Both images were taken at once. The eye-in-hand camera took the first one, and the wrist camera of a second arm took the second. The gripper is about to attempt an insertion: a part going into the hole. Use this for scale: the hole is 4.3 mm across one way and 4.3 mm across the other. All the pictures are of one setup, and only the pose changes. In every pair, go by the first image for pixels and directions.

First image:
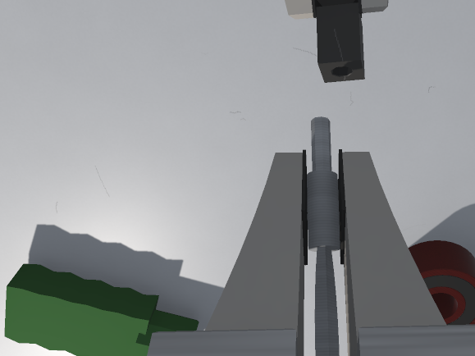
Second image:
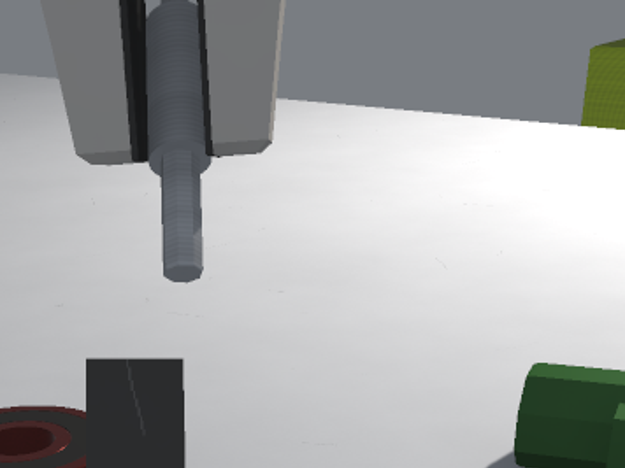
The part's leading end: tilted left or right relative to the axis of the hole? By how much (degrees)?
0°
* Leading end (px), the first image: [320, 120]

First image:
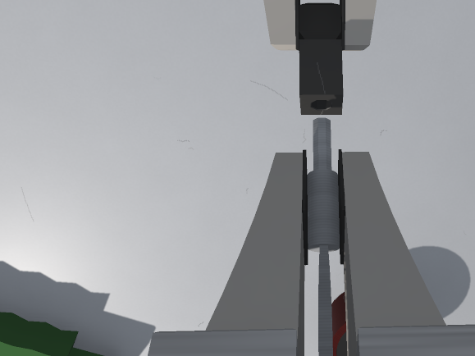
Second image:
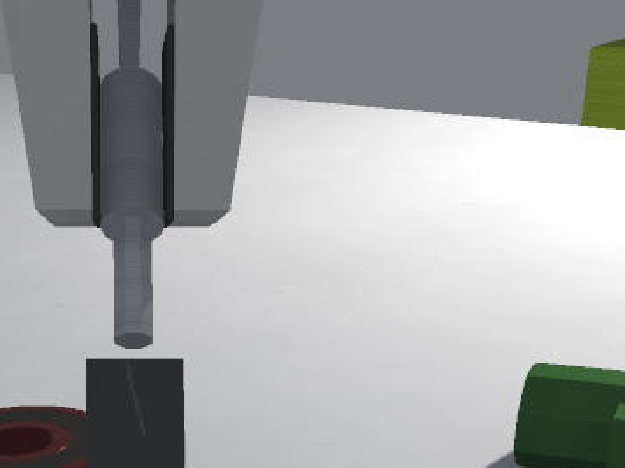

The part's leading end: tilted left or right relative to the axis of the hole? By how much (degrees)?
0°
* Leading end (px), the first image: [321, 121]

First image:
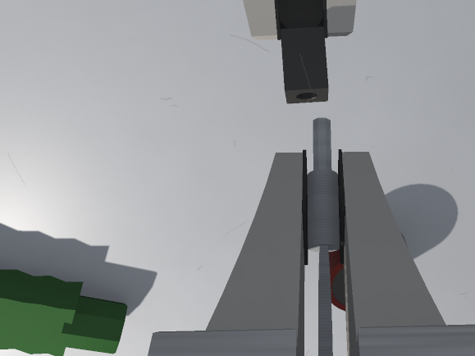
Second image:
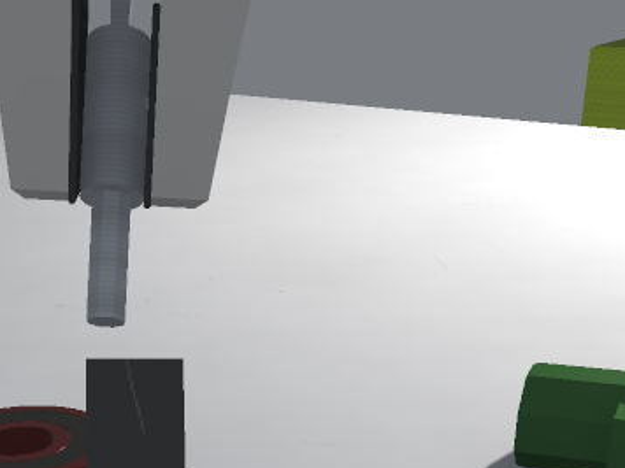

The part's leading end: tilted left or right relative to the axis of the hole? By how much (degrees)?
3° right
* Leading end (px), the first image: [321, 121]

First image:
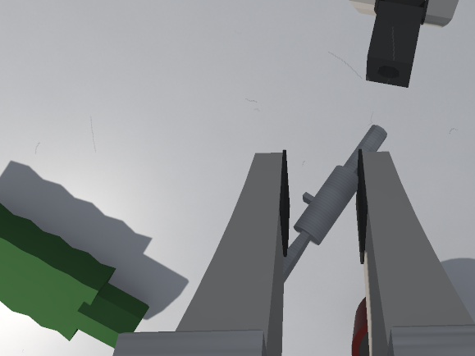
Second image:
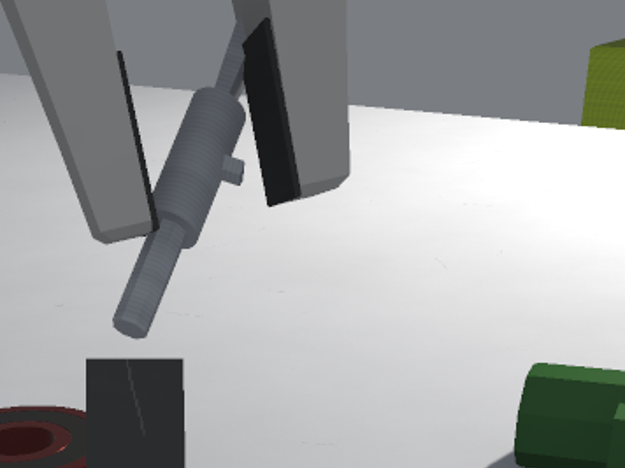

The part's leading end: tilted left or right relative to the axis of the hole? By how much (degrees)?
21° right
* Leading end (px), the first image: [379, 130]
